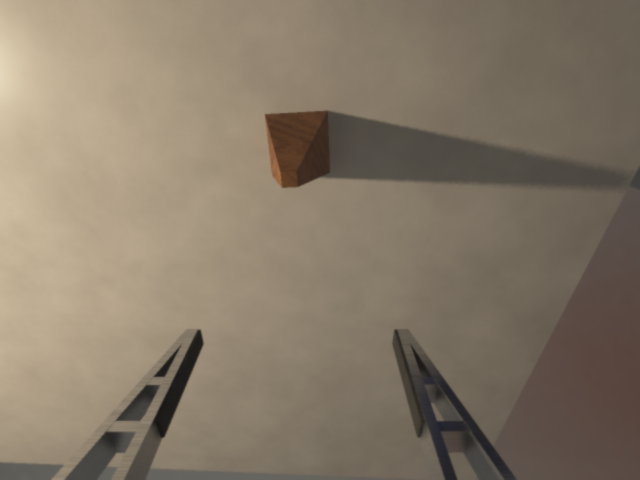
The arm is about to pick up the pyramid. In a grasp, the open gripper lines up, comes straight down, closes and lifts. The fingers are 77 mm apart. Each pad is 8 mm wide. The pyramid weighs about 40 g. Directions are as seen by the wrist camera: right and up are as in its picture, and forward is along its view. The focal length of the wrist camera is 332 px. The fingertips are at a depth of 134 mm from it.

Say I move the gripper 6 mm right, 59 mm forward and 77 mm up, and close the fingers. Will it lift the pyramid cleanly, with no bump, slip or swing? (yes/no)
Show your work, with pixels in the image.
Open fingertips: (249, 174) and (381, 175)
Their height above the table: 55 mm
Way in: clear.
The fingers overlap it by 31 mm from their tips.
Width at the pads: 21 mm
Once gripped, the pads press on it about 15° from head-on.
Weight: about 40 g
Center of mass: (296, 152), 6 mm horizontally from the middle of where it's gripped
The pads can hold that.
Answer: yes

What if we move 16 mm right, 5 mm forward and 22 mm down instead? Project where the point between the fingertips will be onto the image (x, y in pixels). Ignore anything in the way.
(336, 386)

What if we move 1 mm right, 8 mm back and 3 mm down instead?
(298, 352)

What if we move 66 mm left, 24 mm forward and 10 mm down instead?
(161, 343)

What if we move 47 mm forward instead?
(303, 311)
